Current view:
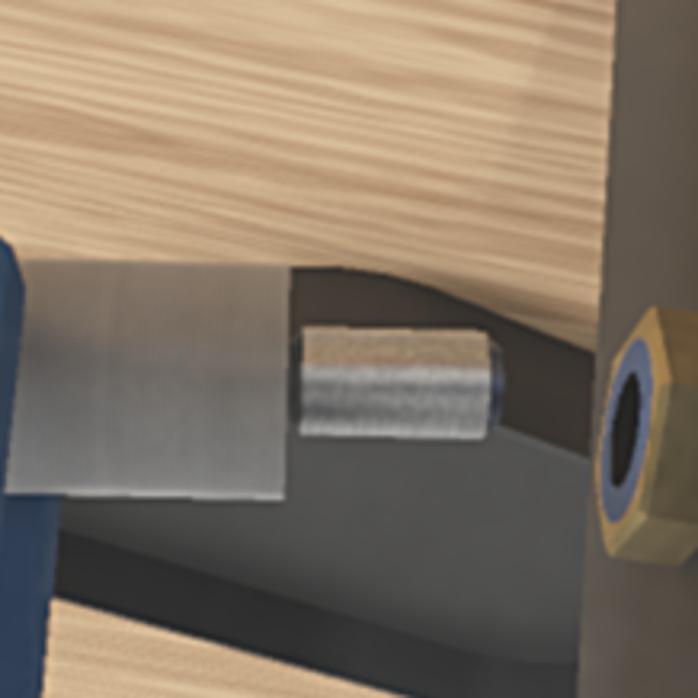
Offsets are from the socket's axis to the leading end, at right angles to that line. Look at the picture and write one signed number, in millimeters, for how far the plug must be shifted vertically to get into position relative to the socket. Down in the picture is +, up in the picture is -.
+1.2 mm
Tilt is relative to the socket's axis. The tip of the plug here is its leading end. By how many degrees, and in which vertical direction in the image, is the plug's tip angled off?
7.8° up
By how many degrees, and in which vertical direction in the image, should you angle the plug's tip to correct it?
7.8° down
